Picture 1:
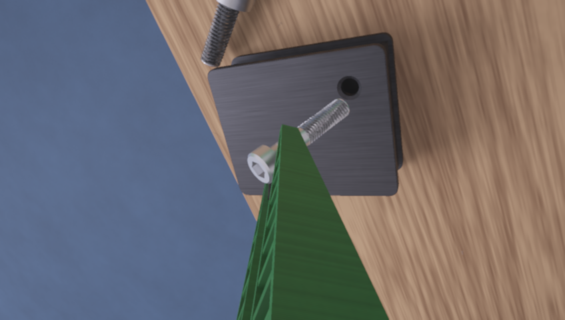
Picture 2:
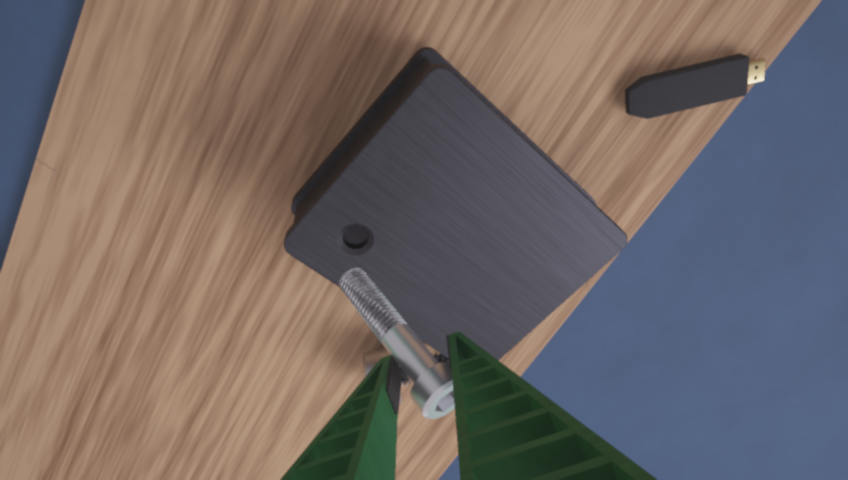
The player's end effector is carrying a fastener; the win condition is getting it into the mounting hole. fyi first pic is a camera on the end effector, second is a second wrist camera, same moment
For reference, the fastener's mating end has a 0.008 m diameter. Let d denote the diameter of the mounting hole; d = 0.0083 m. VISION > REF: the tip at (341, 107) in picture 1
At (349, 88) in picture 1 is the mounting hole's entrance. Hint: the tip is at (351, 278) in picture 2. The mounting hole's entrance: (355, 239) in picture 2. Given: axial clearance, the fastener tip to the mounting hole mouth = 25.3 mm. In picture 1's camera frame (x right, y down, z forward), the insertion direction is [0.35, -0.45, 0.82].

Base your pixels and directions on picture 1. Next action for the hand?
Swing the fastener's rear end 26° right and 15° up in the image, pivoting on its tip. Move the fastener 2.2 mm left. Then guide it straight in.
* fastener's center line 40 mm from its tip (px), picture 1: (268, 162)
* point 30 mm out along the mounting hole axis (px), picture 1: (333, 111)
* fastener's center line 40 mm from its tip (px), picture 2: (435, 385)
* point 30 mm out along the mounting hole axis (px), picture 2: (357, 293)
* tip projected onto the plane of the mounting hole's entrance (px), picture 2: (350, 235)
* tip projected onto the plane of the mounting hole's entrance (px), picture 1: (354, 88)
